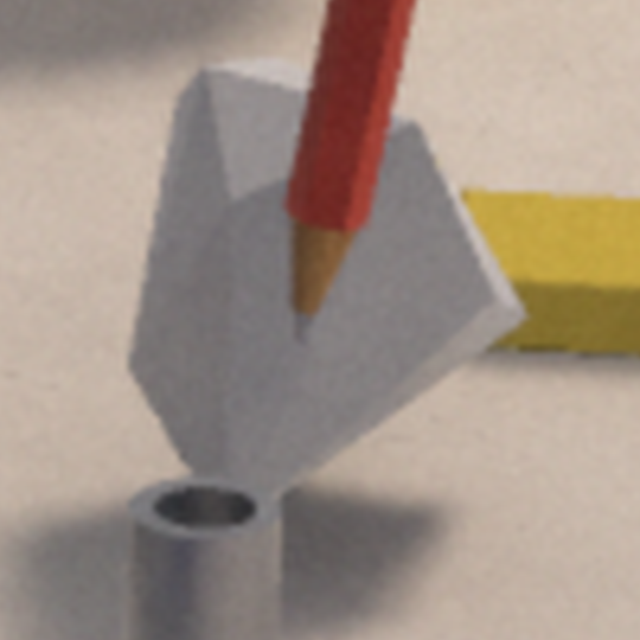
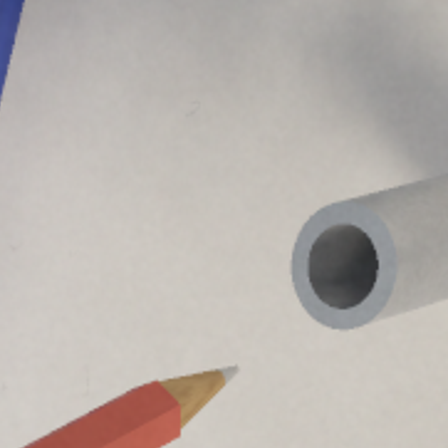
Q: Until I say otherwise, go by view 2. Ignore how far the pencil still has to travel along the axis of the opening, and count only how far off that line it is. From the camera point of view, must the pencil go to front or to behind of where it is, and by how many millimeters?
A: To front, 3.0 mm
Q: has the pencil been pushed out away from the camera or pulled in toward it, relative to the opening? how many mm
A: pushed out away from the camera, 3.0 mm
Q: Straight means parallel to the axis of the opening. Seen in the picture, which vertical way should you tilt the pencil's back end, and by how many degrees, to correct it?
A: Up, 9°
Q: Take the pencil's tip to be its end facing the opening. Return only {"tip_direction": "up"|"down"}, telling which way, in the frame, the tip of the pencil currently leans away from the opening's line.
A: {"tip_direction": "up"}
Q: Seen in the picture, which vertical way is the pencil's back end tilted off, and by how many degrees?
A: Down, 9°
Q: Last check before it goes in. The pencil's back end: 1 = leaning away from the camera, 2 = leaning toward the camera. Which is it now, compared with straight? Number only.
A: 1
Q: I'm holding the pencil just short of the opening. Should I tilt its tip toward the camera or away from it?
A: Away from the camera.
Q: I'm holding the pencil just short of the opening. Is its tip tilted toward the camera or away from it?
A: Toward the camera.
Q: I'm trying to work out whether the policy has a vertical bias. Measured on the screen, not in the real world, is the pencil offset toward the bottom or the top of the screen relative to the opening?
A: Bottom
